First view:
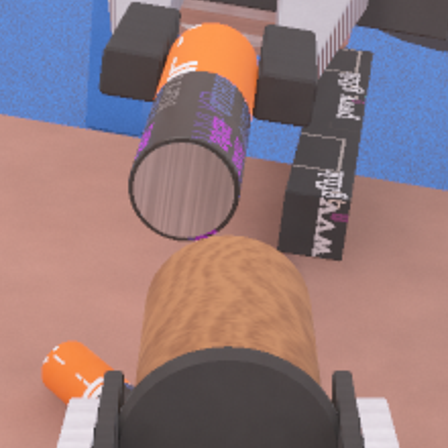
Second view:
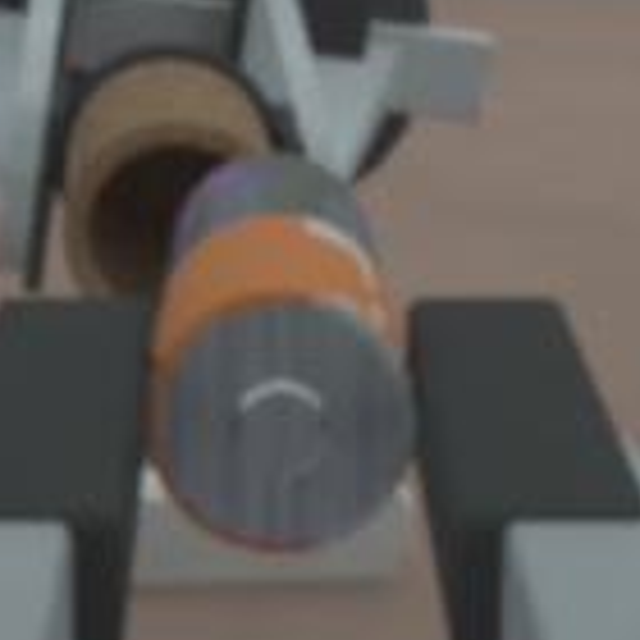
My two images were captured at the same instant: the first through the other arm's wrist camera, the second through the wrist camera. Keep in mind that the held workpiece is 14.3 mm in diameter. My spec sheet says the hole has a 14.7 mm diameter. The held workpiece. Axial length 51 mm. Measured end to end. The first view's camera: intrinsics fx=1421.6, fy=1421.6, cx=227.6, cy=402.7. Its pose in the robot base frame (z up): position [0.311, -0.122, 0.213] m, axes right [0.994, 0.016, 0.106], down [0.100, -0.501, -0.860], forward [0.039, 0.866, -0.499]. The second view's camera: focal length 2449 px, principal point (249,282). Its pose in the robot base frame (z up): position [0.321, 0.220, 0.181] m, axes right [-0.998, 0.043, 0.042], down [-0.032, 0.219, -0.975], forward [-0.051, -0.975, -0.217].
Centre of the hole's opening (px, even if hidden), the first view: (228,313)
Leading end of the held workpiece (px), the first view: (183,191)
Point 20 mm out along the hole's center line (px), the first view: (228,246)
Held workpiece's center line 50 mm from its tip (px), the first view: (212,67)
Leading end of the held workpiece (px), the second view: (273,250)
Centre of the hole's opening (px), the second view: (176,233)
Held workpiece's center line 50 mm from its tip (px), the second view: (280,424)
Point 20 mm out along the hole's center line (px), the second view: (183,296)
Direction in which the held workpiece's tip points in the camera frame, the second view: [0.00, -0.20, 0.98]
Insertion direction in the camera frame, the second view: [-0.05, -0.25, 0.97]
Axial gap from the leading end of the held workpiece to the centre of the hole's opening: 25 mm
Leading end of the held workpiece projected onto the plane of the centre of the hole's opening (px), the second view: (254,177)
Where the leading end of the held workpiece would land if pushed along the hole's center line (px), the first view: (177,267)
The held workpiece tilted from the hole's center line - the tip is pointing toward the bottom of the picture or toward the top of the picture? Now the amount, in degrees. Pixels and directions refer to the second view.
Down, 3.3 degrees
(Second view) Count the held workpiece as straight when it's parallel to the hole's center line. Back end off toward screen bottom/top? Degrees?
Toward screen top, 3.3°
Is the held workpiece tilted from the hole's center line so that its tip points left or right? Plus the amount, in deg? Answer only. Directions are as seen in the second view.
Right, 3.3 degrees
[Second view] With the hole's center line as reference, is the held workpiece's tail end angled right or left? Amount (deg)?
Left, 3.3 degrees
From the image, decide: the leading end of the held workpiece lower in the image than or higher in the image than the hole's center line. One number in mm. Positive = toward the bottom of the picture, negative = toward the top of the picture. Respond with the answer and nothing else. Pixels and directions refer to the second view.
-5
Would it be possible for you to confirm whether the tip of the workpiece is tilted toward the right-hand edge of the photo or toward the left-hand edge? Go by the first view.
It is tilted toward the left-hand edge.
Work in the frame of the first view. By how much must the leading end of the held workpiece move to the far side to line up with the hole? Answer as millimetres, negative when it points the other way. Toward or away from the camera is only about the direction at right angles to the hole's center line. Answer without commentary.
+5
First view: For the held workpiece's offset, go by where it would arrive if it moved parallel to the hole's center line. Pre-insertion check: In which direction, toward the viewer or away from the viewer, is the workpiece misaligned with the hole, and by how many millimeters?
Toward the viewer, 5 mm
